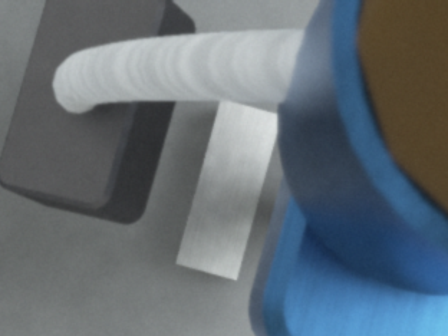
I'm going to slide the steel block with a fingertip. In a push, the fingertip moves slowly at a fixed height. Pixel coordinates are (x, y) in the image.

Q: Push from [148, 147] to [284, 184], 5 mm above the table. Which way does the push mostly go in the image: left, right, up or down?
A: right

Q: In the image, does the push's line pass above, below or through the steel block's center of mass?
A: Above it

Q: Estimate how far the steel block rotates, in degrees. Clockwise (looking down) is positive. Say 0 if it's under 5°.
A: 51
